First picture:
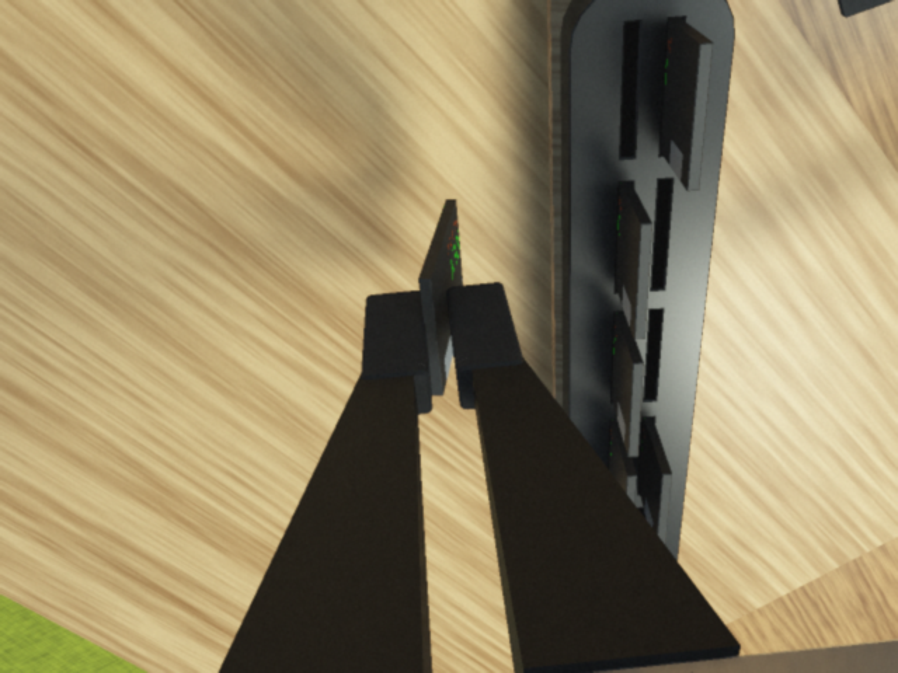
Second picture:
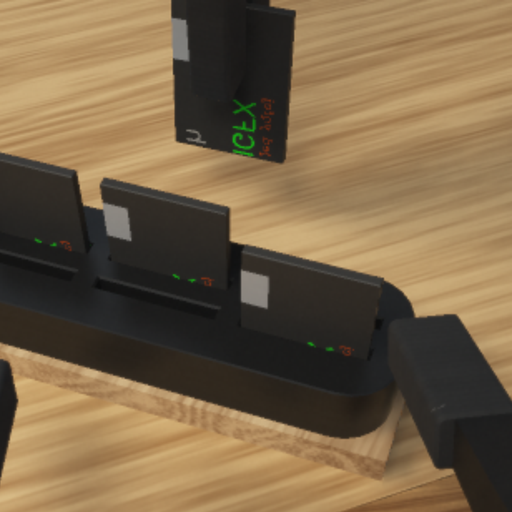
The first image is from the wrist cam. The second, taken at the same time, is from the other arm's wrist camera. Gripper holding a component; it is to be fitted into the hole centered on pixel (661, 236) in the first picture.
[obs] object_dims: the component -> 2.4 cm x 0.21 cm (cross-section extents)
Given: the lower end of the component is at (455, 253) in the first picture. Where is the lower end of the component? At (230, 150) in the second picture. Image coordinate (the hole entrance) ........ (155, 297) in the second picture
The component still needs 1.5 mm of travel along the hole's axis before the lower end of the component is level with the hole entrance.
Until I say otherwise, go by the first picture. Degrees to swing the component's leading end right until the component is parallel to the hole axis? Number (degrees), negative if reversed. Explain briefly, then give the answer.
Leading end at (455, 253)
30 mm back along its center line: (433, 334)
If it were straight, that would be at (455, 330)
The difference has a component of 22.5 px left
At about 5.74 px/mm, that's 22.5 / 5.74 = 3.9 mm
Its back end leans asin(3.9 / 30) = 7° that way, so its leading end points right
Answer: -7
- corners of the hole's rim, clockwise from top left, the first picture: (659, 180), (671, 179), (663, 289), (651, 289)
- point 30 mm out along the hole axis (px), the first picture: (700, 311)
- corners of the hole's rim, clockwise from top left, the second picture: (99, 277), (218, 308), (214, 318), (94, 286)
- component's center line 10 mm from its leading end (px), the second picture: (230, 108)
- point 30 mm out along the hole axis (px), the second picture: (142, 176)
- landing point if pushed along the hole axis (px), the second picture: (230, 156)
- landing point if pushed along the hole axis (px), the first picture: (455, 249)
